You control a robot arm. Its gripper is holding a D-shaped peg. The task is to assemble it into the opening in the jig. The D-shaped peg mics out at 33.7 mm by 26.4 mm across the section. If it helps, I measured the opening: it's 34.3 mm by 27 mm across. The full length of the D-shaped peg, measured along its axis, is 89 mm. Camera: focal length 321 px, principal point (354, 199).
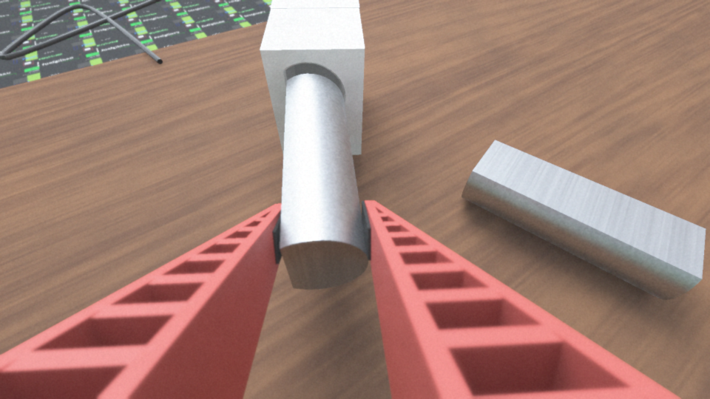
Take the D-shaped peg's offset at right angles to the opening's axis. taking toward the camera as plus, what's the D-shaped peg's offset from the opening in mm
-1.7 mm
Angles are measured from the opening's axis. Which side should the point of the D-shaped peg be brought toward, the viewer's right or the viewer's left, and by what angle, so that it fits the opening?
The viewer's right, 3°
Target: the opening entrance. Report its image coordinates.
(309, 96)
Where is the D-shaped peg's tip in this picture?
(310, 105)
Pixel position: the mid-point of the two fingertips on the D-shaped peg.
(326, 215)
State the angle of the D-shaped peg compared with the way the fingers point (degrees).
33°
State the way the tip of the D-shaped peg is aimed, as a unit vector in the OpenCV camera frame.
[-0.11, -0.77, 0.62]
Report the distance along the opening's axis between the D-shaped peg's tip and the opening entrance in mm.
4.5 mm
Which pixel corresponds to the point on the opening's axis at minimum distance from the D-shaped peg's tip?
(309, 102)
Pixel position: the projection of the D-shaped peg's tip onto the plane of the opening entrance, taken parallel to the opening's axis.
(310, 99)
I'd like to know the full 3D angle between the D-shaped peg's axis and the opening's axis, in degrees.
3°
